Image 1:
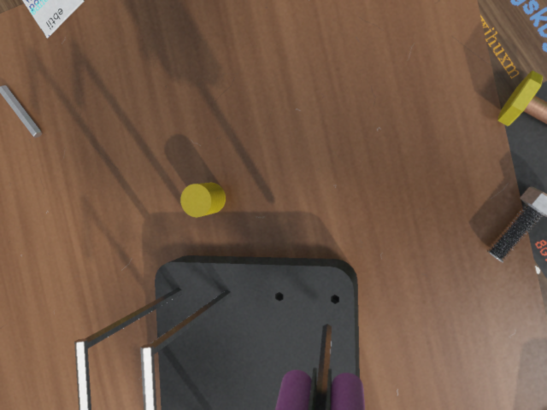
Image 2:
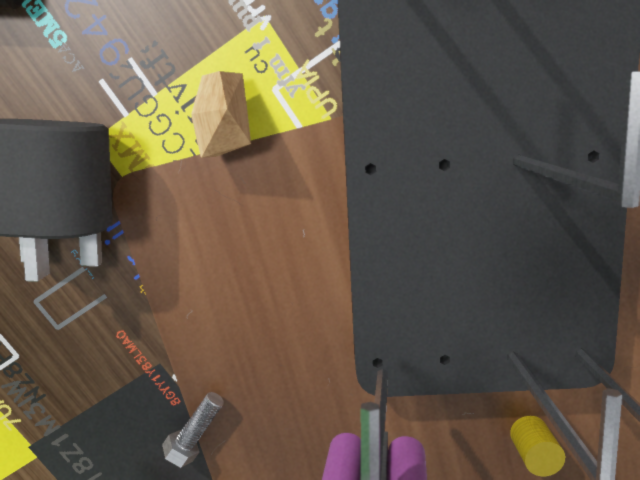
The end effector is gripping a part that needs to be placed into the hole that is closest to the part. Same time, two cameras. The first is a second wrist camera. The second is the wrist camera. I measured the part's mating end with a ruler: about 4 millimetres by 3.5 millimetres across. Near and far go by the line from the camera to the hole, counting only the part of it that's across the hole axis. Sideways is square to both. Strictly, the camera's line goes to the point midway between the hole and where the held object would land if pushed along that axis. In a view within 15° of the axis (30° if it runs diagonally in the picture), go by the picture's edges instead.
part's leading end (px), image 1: (327, 328)
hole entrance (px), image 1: (335, 299)
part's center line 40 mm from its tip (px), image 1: (322, 385)
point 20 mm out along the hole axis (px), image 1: (327, 314)
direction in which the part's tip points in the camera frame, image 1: [0.14, -0.16, 0.98]
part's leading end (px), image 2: (383, 373)
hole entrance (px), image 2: (377, 362)
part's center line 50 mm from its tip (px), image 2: (375, 460)
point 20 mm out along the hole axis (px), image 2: (382, 391)
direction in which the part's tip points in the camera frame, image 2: [0.14, -0.16, 0.98]
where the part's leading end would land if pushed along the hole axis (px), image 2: (377, 348)
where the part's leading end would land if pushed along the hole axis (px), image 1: (334, 313)

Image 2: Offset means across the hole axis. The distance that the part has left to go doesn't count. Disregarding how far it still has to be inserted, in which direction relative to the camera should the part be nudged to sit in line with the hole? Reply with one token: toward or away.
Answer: away

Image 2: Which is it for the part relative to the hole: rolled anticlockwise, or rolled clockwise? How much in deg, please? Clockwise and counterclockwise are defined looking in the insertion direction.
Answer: clockwise, 2°

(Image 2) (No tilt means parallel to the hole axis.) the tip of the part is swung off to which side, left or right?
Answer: right

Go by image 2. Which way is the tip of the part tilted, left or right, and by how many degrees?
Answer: Right, 7 degrees

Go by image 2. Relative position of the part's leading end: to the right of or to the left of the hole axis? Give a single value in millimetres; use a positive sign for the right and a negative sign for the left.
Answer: 1.1

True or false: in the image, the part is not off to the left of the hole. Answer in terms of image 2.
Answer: True

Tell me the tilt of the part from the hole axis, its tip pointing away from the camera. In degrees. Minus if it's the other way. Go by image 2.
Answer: 6

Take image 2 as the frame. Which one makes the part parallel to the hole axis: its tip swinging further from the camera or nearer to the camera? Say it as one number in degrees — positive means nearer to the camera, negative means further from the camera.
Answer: 6
